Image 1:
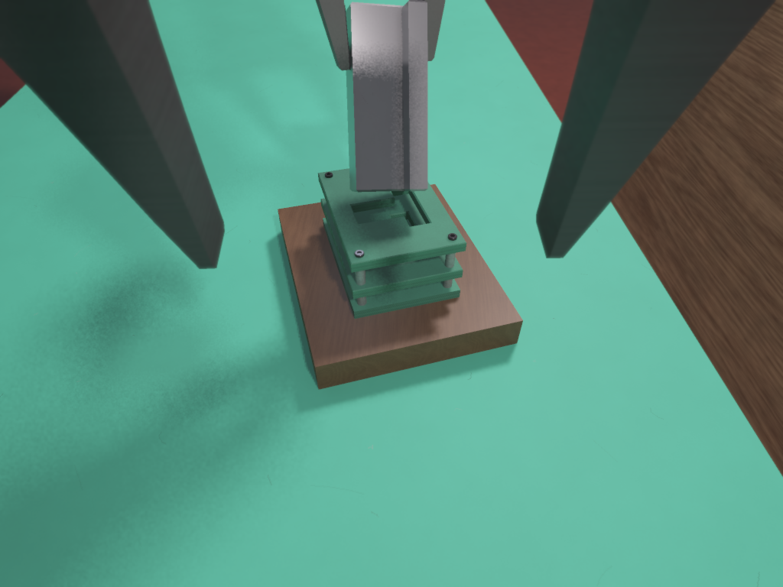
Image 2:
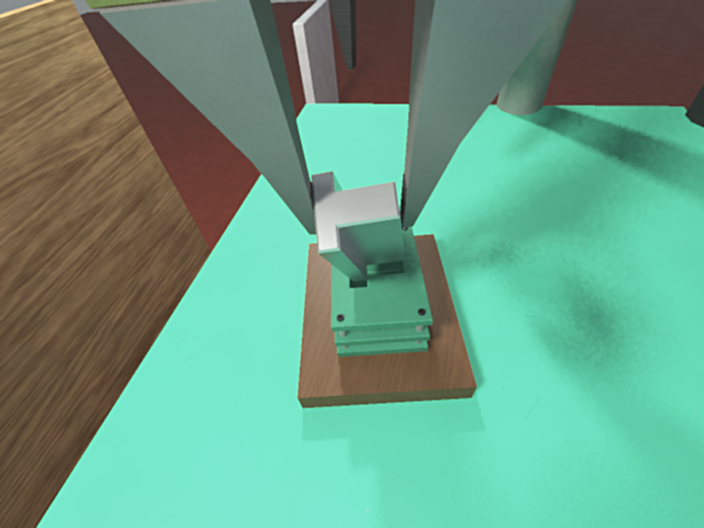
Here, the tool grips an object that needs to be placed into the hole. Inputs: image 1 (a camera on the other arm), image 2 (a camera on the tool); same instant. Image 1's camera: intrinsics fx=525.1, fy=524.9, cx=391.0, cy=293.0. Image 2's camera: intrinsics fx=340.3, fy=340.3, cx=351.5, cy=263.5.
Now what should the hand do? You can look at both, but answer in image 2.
Swing the object's top 5.6° right and 30.9° farther from the camera, pivoting on its tip. Shift the object 1 mm left. Then push it straight in.
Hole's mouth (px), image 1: (387, 208)
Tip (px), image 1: (385, 190)
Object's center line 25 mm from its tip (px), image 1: (384, 140)
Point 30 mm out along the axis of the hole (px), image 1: (387, 158)
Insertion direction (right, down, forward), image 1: [0.00, 0.72, 0.70]
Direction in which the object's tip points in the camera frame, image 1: [0.02, 0.97, 0.22]
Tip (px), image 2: (377, 252)
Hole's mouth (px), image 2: (376, 264)
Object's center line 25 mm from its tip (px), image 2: (372, 243)
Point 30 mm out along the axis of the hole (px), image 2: (374, 231)
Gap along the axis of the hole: 11 mm
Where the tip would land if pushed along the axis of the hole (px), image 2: (377, 264)
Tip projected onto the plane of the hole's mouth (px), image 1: (385, 208)
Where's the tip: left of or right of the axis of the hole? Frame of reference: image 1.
Left
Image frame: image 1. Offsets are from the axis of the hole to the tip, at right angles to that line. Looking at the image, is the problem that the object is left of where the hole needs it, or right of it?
It's left of it.
